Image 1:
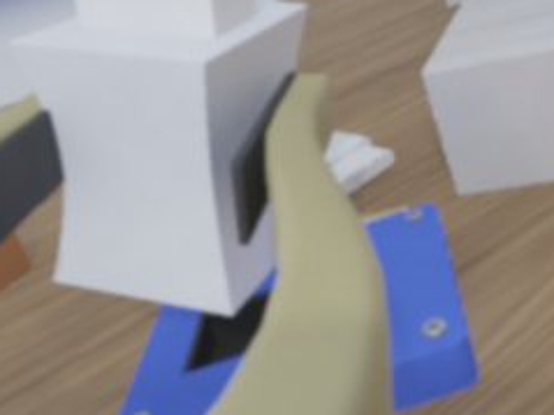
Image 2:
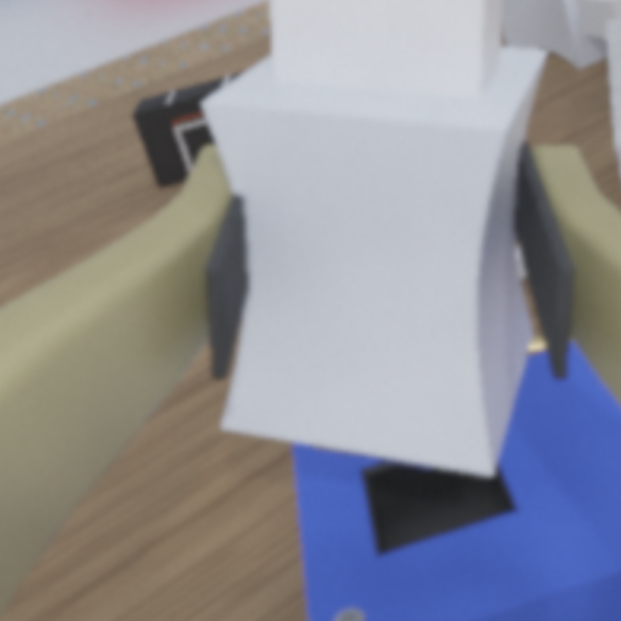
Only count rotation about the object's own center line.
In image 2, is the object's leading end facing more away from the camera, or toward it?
away
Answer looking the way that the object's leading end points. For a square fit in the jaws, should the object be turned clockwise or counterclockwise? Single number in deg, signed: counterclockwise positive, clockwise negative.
16
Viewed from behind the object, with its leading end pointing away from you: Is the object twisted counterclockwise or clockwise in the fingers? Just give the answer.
clockwise
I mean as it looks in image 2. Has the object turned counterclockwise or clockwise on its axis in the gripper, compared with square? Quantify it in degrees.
16 deg clockwise
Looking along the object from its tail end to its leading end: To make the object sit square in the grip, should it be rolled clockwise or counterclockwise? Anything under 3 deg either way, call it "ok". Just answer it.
counterclockwise
